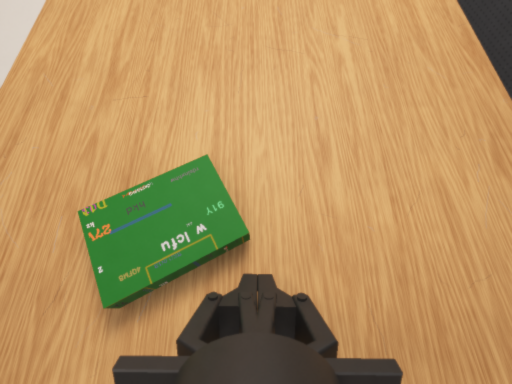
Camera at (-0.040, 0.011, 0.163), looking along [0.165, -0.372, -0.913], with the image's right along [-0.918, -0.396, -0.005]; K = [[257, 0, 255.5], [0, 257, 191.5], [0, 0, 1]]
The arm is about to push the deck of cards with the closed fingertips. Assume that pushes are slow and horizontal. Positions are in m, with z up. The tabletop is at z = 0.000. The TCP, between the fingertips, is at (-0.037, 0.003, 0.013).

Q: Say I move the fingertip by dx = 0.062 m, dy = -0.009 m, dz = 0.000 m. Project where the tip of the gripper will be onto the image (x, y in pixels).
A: (169, 230)

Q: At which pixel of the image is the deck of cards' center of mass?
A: (166, 225)

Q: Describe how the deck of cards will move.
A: It slides along with almost no turn.
